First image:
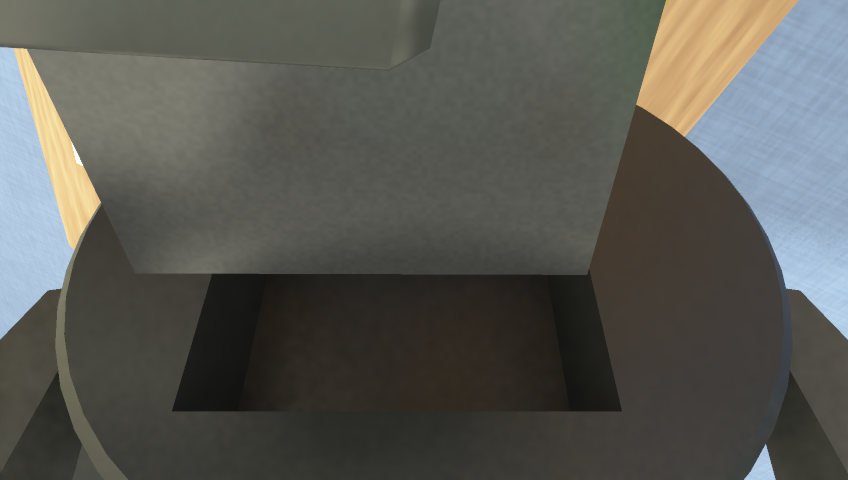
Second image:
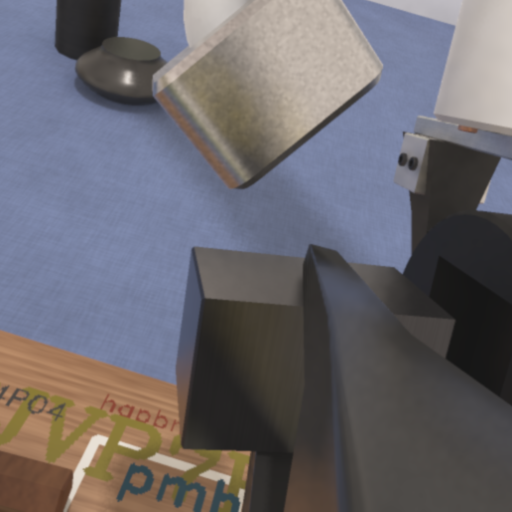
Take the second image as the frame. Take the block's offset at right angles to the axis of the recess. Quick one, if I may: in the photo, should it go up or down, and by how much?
Up, 1.0 mm

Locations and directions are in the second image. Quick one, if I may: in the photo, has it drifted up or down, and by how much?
Down, 1.0 mm

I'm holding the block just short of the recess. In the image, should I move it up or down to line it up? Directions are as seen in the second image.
up

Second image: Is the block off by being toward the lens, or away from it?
Toward the lens, 2.0 mm.

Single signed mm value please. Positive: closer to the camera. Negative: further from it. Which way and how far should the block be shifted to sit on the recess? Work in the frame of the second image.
-2.0

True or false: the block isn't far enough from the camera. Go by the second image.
True

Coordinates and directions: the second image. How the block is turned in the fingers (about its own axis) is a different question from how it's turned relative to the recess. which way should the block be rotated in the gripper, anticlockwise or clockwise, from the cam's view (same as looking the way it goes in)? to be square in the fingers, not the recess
clockwise

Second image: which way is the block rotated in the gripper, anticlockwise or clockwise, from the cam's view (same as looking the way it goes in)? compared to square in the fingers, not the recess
anticlockwise

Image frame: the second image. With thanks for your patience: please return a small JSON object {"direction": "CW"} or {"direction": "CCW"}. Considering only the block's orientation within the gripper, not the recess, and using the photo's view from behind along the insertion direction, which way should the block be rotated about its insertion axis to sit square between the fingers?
{"direction": "CW"}
